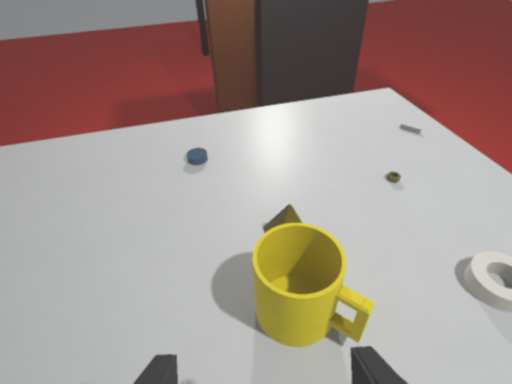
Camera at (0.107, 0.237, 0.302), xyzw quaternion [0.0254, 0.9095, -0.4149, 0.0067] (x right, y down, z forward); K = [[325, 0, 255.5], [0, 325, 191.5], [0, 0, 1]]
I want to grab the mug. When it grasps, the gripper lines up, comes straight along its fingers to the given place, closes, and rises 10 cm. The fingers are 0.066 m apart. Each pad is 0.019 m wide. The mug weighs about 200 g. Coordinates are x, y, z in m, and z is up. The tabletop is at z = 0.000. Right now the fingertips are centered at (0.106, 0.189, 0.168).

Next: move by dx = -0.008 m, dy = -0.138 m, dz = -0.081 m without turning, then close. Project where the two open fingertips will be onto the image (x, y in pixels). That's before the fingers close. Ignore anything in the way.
(227, 239) and (303, 236)

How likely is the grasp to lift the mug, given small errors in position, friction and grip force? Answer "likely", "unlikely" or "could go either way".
could go either way

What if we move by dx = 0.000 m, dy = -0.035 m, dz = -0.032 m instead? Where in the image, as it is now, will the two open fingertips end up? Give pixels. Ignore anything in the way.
(198, 329) and (324, 324)
